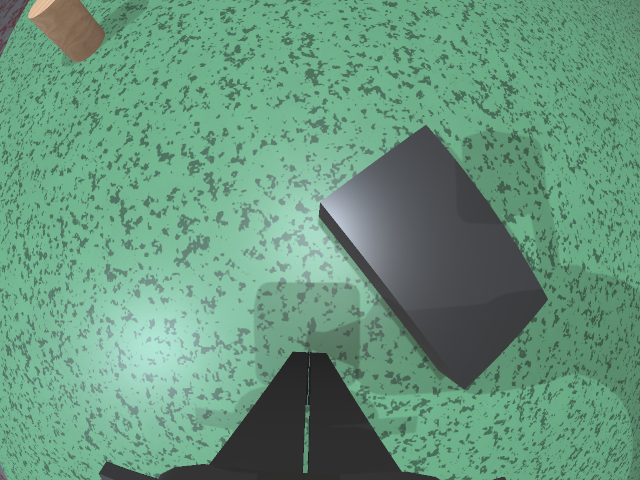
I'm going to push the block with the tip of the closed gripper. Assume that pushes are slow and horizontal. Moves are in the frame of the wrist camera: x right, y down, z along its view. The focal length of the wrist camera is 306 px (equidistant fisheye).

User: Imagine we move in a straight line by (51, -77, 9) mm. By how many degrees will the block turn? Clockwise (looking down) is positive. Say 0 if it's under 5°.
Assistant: 42
